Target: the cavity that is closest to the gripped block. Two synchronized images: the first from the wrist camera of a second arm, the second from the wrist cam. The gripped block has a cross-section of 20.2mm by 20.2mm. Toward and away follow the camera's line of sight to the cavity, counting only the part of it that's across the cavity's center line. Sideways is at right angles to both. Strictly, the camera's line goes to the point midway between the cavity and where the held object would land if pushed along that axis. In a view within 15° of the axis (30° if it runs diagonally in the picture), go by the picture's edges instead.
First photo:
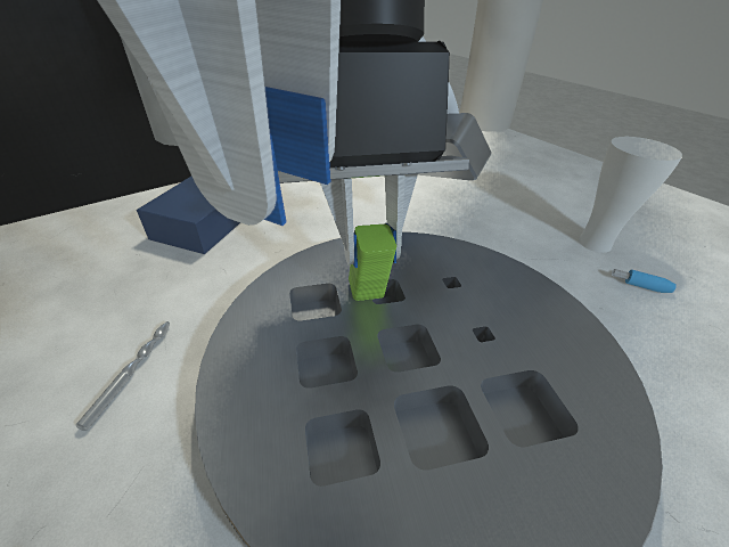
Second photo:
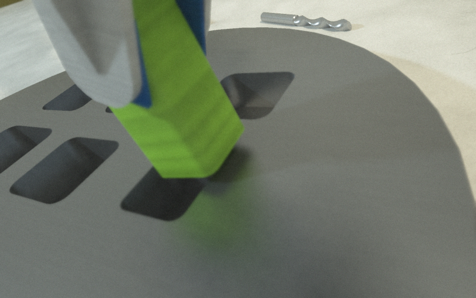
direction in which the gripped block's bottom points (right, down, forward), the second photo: [0.45, 0.75, 0.48]
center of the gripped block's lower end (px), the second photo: (202, 151)
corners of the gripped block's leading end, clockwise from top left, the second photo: (195, 131), (248, 124), (212, 177), (157, 178)
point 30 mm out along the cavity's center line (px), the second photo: (114, 83)
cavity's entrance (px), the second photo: (168, 185)
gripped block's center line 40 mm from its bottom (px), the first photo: (374, 241)

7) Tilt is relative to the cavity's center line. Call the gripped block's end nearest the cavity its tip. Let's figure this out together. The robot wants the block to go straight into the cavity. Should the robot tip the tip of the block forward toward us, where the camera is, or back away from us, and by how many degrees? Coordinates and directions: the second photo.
Back away from us, 7 degrees.

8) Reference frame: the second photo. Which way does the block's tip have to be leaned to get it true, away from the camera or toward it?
Away
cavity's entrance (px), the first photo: (386, 291)
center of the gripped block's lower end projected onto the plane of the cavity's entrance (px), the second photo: (205, 157)
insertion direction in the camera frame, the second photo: [0.28, 0.78, 0.57]
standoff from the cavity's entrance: 2.3 mm
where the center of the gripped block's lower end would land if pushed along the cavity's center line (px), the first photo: (366, 289)

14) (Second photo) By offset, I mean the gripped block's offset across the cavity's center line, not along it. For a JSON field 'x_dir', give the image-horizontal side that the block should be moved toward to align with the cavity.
left

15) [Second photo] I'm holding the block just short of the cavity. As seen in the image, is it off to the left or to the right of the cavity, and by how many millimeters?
To the right, 11.9 mm
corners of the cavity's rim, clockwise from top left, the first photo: (366, 282), (396, 278), (406, 300), (374, 305)

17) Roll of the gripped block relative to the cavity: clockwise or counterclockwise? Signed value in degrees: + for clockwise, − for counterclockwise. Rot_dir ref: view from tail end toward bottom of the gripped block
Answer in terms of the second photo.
0
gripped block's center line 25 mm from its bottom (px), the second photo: (151, 71)
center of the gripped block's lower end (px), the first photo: (366, 286)

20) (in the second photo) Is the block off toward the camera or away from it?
away

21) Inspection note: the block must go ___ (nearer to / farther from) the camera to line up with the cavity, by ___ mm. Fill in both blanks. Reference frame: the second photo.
Nearer to, 4.3 mm
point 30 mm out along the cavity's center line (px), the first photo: (389, 253)
